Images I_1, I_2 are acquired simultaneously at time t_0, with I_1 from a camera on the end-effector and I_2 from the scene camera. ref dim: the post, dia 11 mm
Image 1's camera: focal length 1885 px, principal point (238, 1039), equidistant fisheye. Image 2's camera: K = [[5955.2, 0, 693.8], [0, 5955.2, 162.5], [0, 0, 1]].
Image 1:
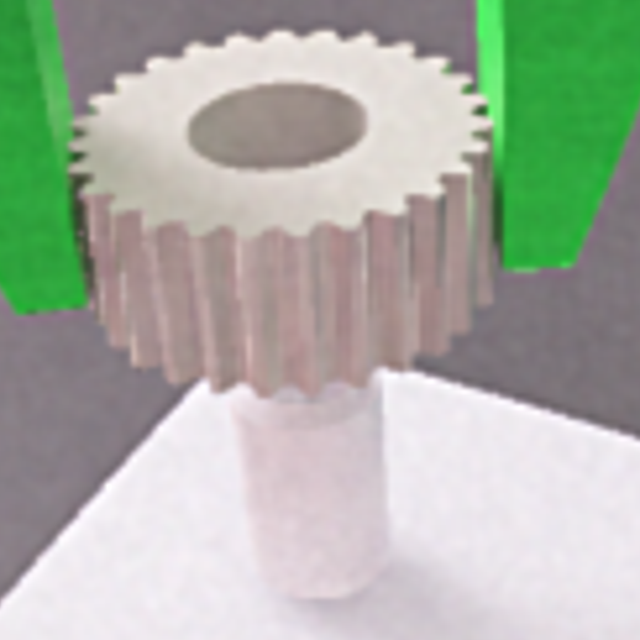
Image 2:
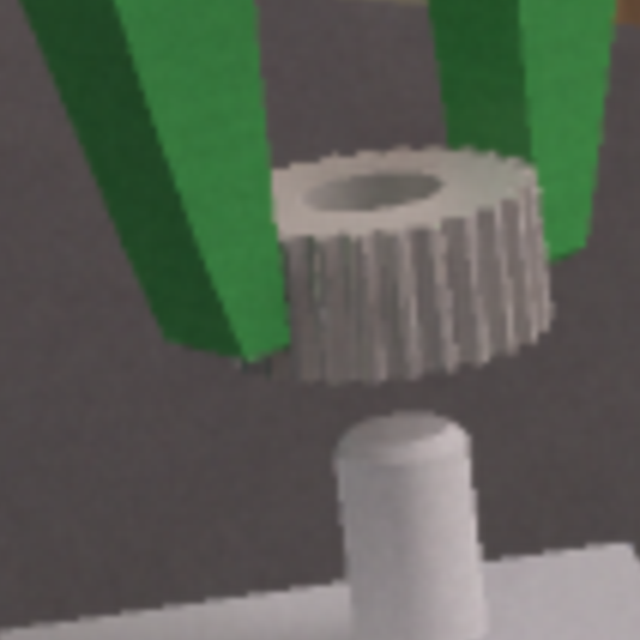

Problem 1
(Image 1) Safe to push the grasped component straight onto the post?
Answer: Yes. It's lined up and straight, so push it straight on.
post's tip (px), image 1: (302, 367)
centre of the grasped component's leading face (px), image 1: (292, 277)
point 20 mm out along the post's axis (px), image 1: (279, 125)
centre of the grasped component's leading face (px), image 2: (387, 334)
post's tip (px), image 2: (398, 429)
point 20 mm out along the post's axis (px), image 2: (373, 195)
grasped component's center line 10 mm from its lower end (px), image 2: (374, 217)
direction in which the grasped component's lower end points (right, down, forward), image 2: [0.09, 0.96, 0.26]
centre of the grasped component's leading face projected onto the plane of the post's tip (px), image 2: (398, 428)
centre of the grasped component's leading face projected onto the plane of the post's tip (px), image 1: (301, 370)
